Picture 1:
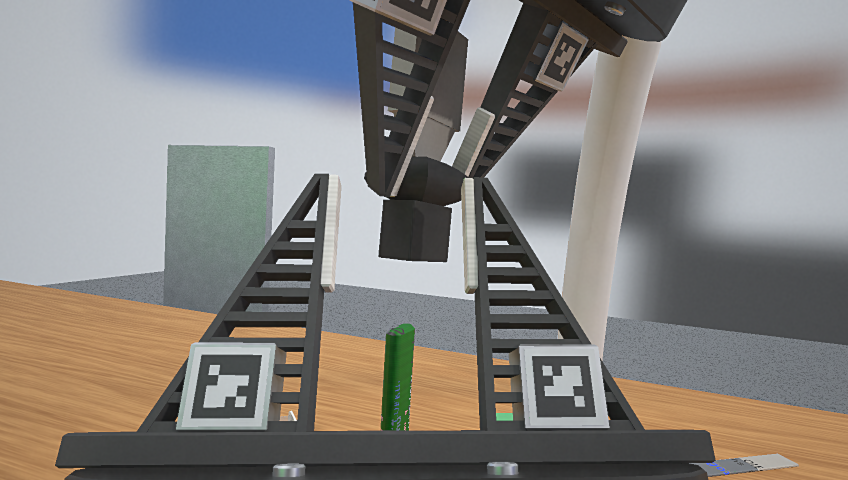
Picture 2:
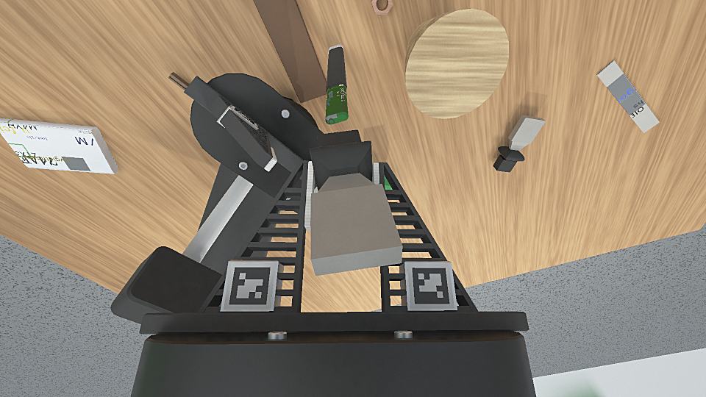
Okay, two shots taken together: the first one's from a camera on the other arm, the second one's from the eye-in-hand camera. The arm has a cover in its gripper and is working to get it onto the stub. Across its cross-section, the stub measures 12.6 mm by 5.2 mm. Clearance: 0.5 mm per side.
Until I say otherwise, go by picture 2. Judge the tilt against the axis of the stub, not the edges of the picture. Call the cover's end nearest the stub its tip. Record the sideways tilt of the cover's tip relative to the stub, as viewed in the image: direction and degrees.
Left, 4°
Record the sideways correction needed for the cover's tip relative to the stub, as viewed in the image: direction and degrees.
Right, 4°
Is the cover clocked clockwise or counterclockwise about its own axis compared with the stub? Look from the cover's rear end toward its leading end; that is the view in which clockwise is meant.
clockwise
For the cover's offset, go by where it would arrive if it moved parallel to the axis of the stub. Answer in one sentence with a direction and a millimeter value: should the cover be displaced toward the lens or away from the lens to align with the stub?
It should be displaced 2.6 mm toward the lens.
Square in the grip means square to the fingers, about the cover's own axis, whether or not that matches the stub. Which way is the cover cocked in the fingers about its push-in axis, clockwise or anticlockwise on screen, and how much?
anticlockwise, 7°
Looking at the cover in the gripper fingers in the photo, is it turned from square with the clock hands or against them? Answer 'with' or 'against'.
against
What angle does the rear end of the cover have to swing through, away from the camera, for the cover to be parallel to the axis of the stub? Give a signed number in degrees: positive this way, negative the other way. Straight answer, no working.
+1
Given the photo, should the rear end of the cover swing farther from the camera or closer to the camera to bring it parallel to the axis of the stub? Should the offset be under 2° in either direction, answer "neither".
neither
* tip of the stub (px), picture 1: (401, 326)
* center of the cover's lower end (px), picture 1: (413, 259)
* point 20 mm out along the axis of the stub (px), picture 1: (405, 260)
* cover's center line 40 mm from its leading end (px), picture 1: (425, 124)
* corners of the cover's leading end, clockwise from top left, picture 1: (376, 257), (417, 258), (448, 262), (409, 261)
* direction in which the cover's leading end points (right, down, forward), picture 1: [-0.09, 1.00, -0.01]
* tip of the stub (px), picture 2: (336, 119)
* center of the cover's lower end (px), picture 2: (339, 143)
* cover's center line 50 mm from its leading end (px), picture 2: (350, 213)
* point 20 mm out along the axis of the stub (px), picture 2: (337, 137)
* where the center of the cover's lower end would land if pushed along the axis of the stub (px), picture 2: (338, 123)
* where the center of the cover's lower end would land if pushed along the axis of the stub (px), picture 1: (409, 328)
